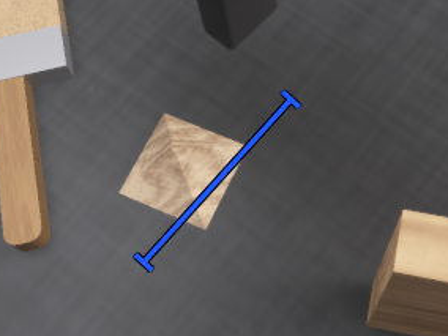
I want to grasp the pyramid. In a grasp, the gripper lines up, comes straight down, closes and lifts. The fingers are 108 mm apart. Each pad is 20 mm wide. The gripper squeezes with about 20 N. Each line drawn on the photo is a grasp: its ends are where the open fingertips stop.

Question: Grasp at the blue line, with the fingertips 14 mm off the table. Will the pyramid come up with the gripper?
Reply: No
